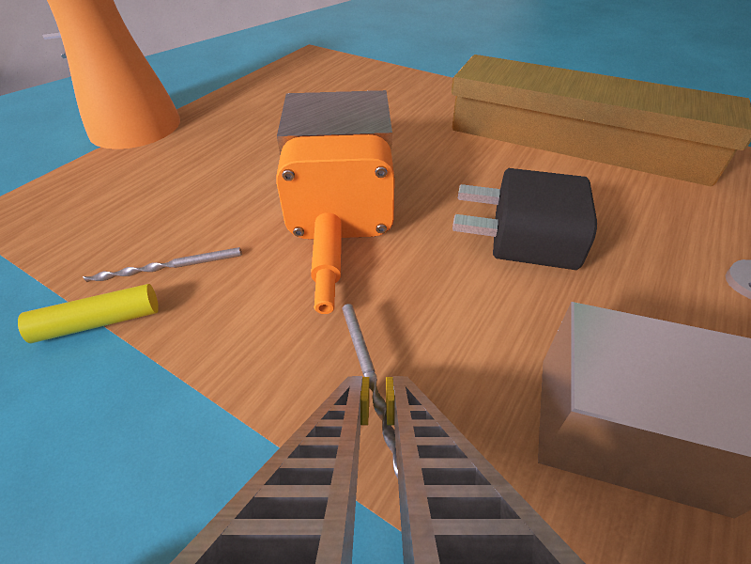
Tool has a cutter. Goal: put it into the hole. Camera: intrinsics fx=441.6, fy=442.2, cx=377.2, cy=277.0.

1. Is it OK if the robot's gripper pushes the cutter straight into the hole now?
Not yet. Tilt the cutter's back end 14.4° left, pivoting on its leading end. Move the cutter 8.0 mm left and 2.8 mm to the far side. Then push it straight in.
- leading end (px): [347, 306]
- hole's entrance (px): [324, 308]
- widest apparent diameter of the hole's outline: 12 px
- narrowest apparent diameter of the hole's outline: 7 px
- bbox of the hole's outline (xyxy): [318, 304, 330, 312]
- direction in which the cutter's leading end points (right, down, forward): [-0.29, -0.70, 0.65]
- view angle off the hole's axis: 50.2°
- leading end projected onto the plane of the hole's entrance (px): [347, 303]
